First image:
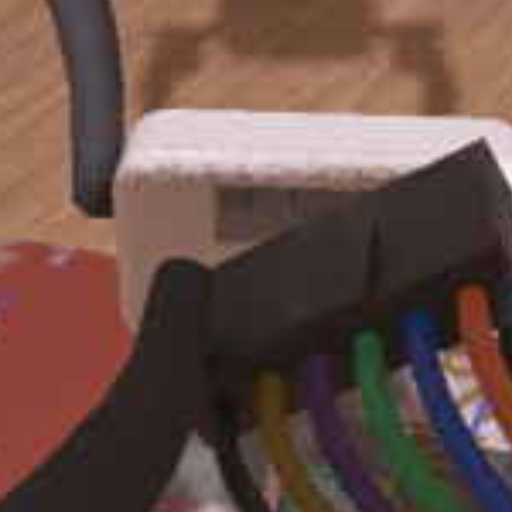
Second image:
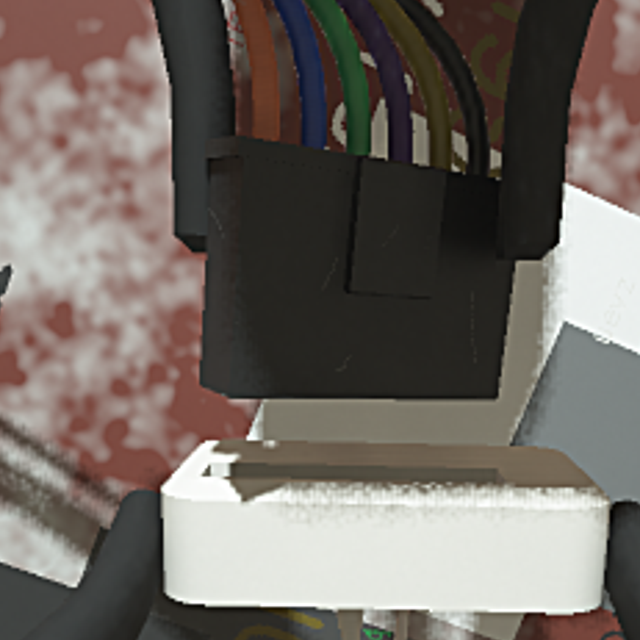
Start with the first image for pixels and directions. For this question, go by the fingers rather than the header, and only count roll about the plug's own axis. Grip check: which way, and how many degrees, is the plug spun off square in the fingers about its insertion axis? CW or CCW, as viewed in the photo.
CCW 32°
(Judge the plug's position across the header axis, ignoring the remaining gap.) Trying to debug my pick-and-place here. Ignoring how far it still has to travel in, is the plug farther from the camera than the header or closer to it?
Closer
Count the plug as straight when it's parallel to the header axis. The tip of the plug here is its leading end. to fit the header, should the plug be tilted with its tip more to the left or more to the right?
left
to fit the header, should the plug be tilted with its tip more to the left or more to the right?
left
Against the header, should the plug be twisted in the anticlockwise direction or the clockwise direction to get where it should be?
clockwise
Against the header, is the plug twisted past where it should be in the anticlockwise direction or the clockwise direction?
anticlockwise
